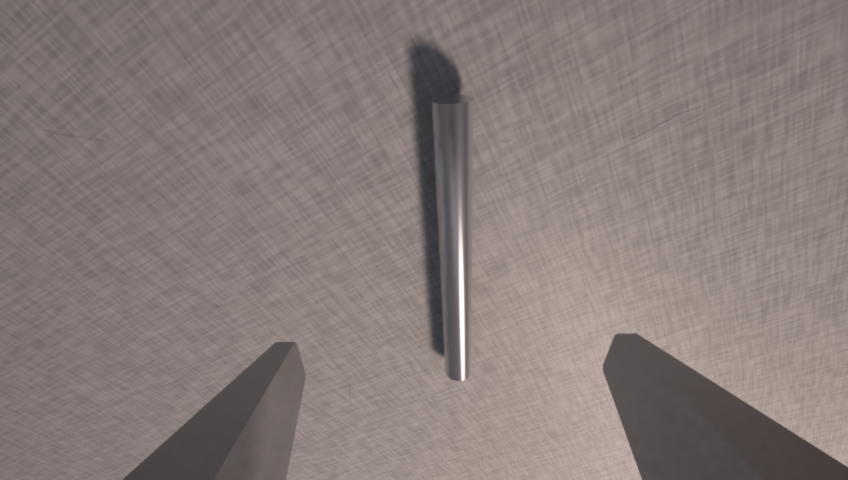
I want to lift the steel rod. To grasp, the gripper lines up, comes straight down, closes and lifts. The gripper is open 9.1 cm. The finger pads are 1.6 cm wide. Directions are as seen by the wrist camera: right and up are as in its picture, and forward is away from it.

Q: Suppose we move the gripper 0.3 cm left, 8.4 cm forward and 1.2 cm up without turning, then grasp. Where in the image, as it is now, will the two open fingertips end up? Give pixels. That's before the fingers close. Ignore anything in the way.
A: [349, 283] and [521, 279]

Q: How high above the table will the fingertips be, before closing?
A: 3.0 cm

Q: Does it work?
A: No
